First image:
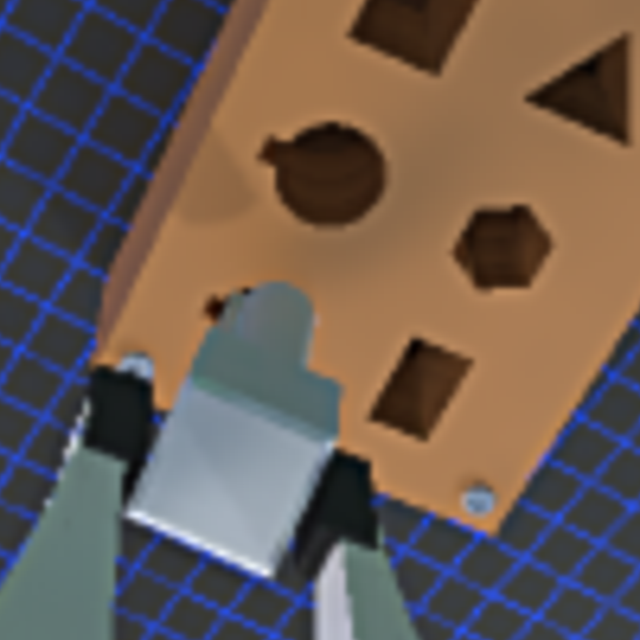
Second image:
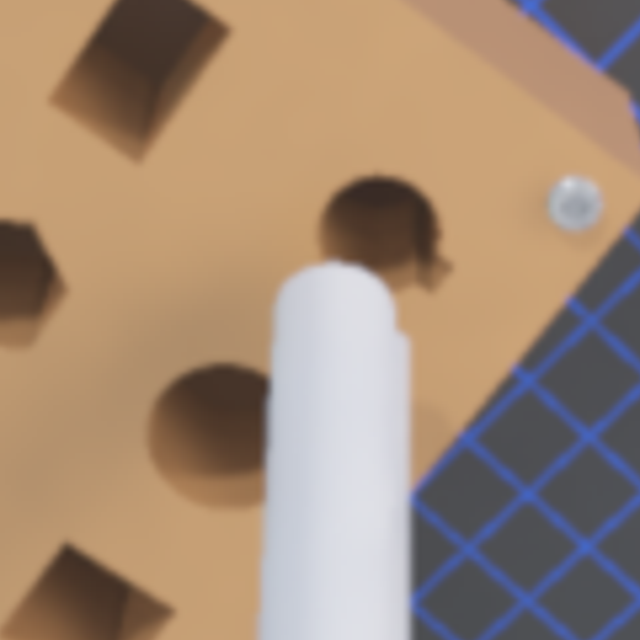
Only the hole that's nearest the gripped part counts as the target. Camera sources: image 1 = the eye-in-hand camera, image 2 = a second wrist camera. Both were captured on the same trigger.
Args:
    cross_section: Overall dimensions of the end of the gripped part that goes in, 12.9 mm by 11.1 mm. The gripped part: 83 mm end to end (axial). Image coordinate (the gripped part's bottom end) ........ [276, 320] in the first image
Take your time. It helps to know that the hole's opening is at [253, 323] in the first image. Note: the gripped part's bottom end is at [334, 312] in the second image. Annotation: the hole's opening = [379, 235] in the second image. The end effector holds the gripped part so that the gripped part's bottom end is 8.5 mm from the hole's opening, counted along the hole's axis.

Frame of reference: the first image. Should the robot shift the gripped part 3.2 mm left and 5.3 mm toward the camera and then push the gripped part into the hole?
Not yet. That move goes the wrong way. Tilt the gripped part's tail end 4° right and 18° away from the camera, pivoting on its tip. Shift the gripped part 3.2 mm left and 5.3 mm away from the camera. Then push it straight in.
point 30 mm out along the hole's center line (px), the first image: [253, 433]
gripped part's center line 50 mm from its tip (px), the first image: [252, 400]
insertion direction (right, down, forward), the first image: [0.00, -0.51, 0.86]
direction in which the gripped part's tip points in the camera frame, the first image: [0.07, -0.22, 0.97]
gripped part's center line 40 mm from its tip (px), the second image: [326, 622]
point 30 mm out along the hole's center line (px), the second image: [377, 352]
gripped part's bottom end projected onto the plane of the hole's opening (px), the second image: [336, 280]
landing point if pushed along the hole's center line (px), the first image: [275, 292]
